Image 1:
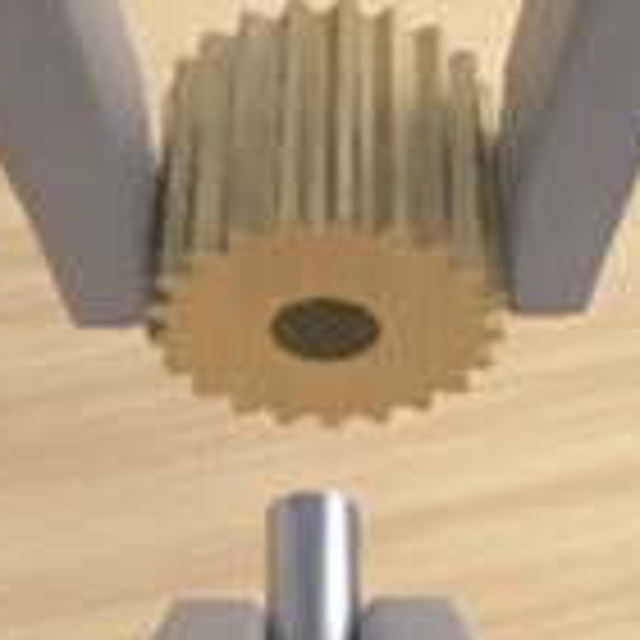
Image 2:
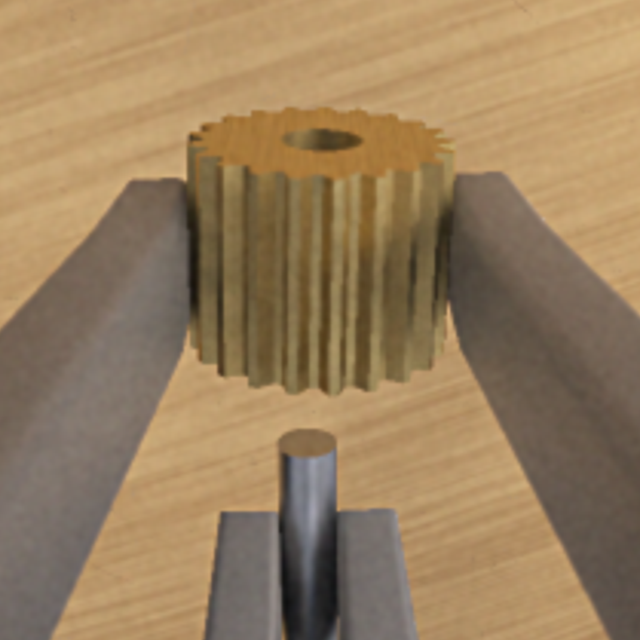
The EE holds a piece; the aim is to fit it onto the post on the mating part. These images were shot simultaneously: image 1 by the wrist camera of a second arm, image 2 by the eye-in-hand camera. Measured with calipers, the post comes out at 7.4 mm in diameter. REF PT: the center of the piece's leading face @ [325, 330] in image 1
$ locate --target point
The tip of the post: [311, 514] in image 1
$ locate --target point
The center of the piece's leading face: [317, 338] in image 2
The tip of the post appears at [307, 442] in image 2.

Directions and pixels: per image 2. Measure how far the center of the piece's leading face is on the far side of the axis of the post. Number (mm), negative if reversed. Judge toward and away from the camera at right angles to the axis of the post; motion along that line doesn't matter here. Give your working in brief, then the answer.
Image 2: leading end at [317, 338], post at [307, 442]
Image 1: leading end at [325, 330], post at [311, 514]
Let g be the gap along the axis, d the offset away from image 2's camera, and s the offset to the right in image 2
s ≈ 1.3 mm
In image 2 it looks 12.0 mm out along the axis: 0.87 g + 0.5 d = 12.0
In image 1 it looks 14.9 mm out along the axis: 0.87 g - 0.49 d = 14.9
Solving: g = 15.5 mm, d = -2.9 mm
Answer: -2.9

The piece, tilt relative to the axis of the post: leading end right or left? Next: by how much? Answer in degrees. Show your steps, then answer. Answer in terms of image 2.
Leading end at [317, 338]
20 mm back along its center line: [320, 172]
If it were straight, that would be at [315, 173]
The difference has a component of 5.1 px right
At about 9.1 px/mm, that's 5.1 / 9.1 = 0.6 mm
Its tail end leans asin(0.6 / 20) = 2° that way, so its leading end points left
Answer: 2° left

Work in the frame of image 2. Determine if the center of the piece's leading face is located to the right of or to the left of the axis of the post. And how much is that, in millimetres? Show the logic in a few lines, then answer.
Leading end at [317, 338], post at [307, 442]
Gap along the axis ≈ 15.5 mm
Pushed straight on, it lands at [318, 454]
Its miss has a component of 11.1 px right
Scale that way ≈ 8.26 px/mm
Offset = 11.1 / 8.26 = 1.3 mm
Answer: 1.3 mm right
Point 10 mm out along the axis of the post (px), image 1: [310, 406]
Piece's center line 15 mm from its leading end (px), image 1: [327, 189]
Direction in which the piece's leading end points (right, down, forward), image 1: [-0.01, 0.87, -0.49]
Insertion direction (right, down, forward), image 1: [0.02, 0.88, -0.47]
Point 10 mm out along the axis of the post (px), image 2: [306, 370]
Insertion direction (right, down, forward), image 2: [0.00, 0.96, 0.29]
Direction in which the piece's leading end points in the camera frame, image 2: [-0.03, 0.96, 0.27]
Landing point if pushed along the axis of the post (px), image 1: [328, 496]
